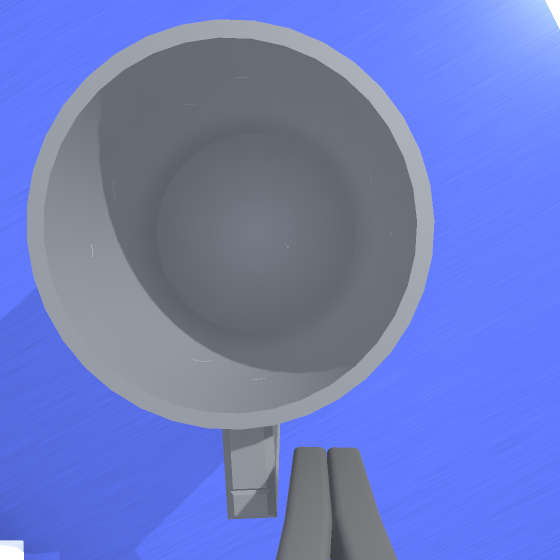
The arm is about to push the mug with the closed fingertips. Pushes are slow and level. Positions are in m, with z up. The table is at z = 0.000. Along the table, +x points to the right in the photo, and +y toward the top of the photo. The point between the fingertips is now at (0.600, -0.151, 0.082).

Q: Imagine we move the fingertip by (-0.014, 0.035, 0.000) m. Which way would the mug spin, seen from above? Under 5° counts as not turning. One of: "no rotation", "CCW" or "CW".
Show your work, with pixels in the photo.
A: The push goes from (325, 473) to (267, 326).
In the photo, it goes mostly up.
The center of mass is at (250, 252). Projected to the push's height, it's at (237, 257).
The push's line passes through the center of mass.
Pushing up, through the center of mass, slides it with almost no turn.
Answer: no rotation

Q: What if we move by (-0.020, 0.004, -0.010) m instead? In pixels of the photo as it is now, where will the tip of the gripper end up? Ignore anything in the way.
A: (243, 438)

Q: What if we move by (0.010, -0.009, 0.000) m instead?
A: (368, 508)

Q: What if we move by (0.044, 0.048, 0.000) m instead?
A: (517, 272)
